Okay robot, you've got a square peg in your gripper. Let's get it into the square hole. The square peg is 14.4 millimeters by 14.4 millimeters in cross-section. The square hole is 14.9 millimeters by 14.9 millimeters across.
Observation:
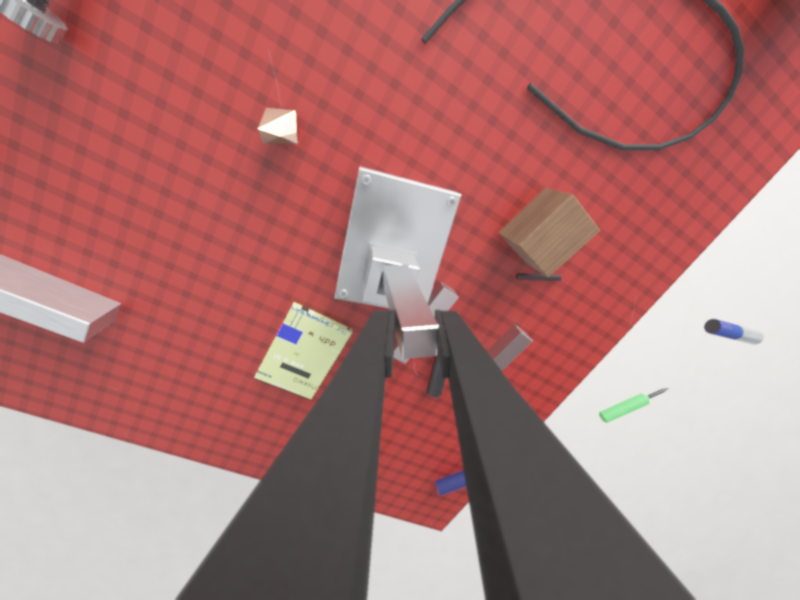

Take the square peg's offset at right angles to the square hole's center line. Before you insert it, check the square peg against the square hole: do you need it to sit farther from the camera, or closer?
Farther

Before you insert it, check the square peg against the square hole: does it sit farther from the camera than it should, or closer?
Closer

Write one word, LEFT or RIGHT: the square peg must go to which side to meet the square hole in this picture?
LEFT

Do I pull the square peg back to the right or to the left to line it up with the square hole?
left

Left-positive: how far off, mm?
-3.9 mm

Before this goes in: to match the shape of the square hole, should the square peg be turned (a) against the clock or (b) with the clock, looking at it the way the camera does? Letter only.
b

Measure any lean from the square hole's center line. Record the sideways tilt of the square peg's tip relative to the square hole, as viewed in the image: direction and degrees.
Left, 3°

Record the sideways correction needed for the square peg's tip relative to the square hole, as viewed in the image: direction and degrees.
Right, 3°

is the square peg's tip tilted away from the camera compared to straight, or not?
no

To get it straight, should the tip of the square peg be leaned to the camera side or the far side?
Lean it 2° to the far side.
